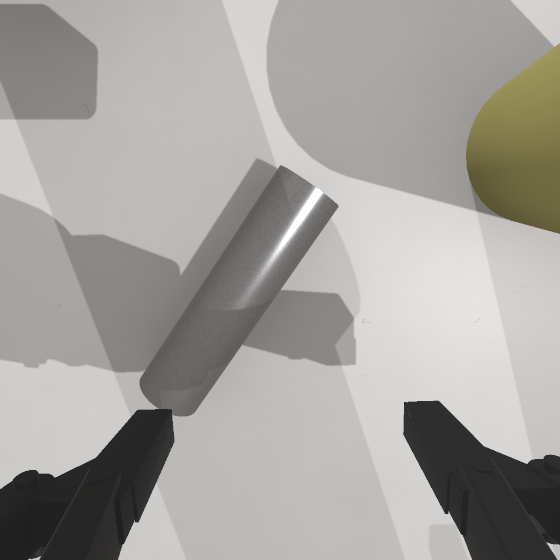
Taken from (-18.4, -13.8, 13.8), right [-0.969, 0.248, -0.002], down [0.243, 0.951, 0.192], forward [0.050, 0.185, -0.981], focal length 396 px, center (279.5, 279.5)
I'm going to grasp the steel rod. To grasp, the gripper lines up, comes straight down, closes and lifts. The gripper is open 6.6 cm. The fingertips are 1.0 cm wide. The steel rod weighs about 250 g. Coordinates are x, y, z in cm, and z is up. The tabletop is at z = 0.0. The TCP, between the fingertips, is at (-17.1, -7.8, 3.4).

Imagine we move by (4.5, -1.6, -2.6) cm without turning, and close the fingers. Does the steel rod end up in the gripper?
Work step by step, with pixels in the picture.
Open fingertips: (56, 372) and (244, 366)
Their height above the table: 0.8 cm
Way in: clear.
The fingers overlap it by 1.4 cm from their tips.
They meet a corner or a slope.
That's too steep for friction to hold.
Answer: No
